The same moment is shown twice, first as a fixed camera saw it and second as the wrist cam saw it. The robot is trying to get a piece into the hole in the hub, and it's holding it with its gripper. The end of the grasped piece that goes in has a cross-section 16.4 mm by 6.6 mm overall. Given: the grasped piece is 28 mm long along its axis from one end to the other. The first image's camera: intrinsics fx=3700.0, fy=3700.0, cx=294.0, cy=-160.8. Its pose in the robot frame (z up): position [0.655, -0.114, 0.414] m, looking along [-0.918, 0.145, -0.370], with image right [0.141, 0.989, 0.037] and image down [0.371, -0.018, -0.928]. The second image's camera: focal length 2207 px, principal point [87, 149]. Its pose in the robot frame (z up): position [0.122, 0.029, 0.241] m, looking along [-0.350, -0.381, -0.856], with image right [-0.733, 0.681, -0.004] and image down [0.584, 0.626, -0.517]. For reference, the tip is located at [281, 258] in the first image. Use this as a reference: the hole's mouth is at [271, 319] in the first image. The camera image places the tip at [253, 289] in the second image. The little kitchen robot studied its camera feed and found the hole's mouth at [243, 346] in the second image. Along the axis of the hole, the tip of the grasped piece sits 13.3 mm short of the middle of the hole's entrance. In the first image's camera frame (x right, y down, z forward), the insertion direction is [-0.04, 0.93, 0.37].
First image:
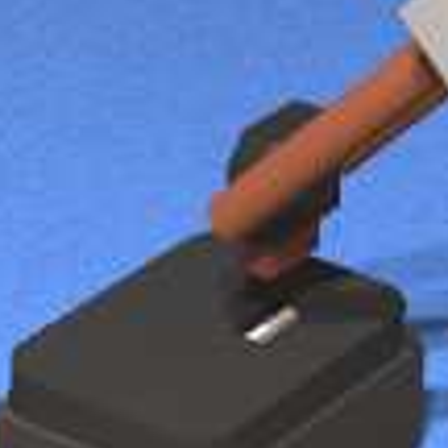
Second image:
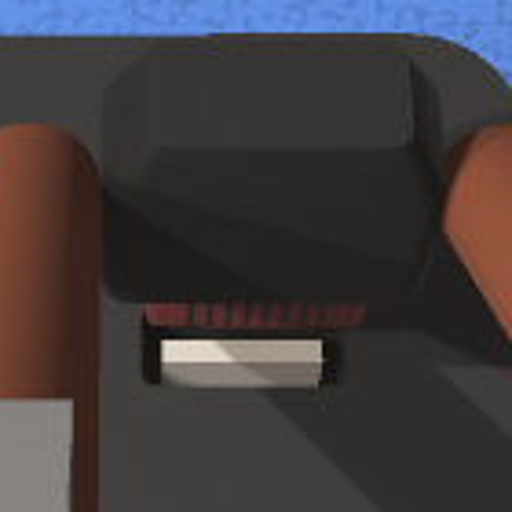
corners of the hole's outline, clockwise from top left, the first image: [229, 331], [282, 296], [312, 307], [260, 342]
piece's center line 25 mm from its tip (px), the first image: [286, 136]
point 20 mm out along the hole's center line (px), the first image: [275, 223]
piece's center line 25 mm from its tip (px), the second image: [275, 117]
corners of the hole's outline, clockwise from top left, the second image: [140, 309], [342, 308], [347, 384], [141, 385]
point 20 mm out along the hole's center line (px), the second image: [258, 228]
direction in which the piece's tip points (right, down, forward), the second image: [0.00, 0.52, 0.86]
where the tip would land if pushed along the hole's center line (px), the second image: [243, 364]
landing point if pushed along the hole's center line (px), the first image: [278, 322]
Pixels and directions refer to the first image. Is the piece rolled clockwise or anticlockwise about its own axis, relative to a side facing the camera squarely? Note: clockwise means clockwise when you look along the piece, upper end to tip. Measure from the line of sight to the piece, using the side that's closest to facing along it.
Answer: clockwise
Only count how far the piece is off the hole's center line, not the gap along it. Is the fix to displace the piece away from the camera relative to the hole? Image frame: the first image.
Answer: Yes
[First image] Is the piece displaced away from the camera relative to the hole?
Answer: No
